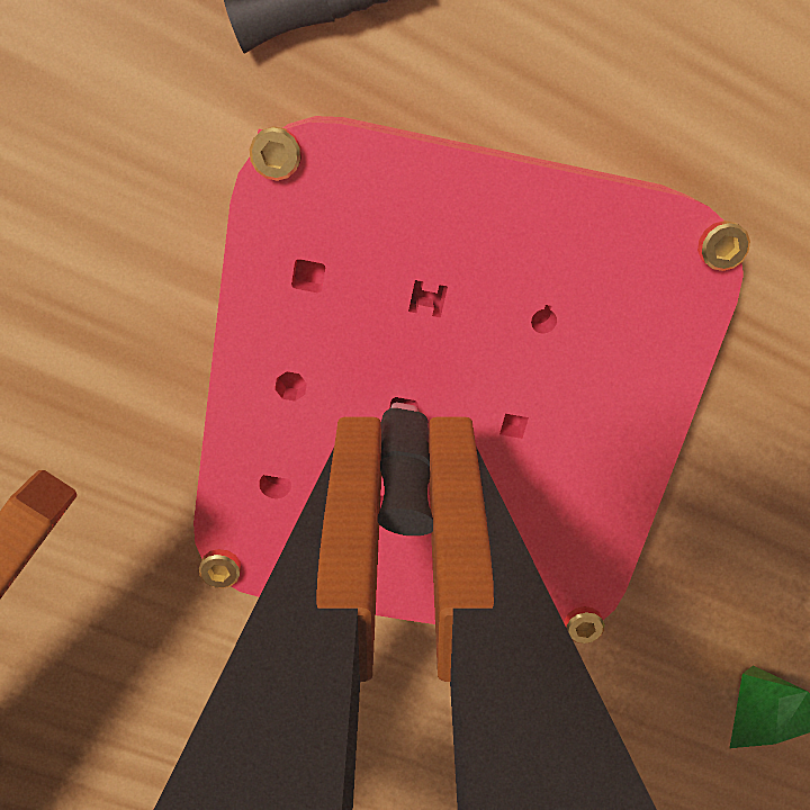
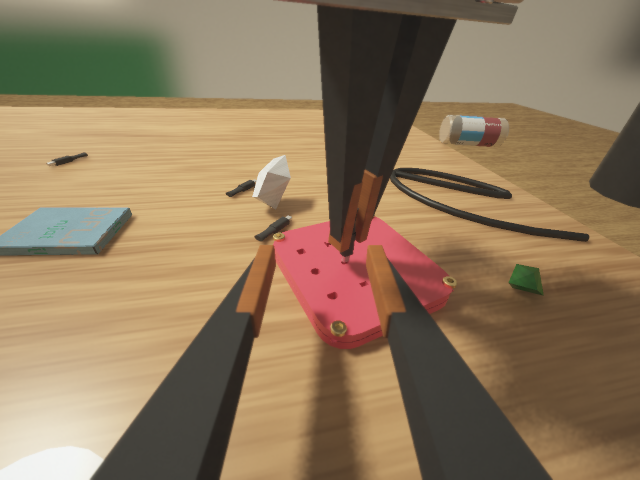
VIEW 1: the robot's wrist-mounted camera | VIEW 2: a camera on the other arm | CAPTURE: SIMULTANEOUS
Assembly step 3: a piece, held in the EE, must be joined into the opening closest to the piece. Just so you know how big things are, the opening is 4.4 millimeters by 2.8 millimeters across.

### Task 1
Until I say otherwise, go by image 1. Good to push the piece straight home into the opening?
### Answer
Yes. It's lined up and straight, so slide it straight in.
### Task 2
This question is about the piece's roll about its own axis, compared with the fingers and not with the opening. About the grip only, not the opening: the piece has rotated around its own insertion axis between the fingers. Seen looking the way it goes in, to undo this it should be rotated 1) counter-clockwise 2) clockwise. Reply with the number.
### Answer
1
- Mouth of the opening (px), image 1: [403, 406]
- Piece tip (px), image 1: [403, 410]
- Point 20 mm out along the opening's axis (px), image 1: [406, 468]
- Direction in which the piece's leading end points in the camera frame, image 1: [-0.01, -0.41, 0.91]
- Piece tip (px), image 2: [345, 260]
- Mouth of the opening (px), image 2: [345, 262]
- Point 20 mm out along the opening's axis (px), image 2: [349, 231]
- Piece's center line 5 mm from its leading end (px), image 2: [346, 253]
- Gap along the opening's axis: 1.3 mm
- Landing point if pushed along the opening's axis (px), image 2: [345, 262]
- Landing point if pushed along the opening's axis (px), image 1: [403, 407]
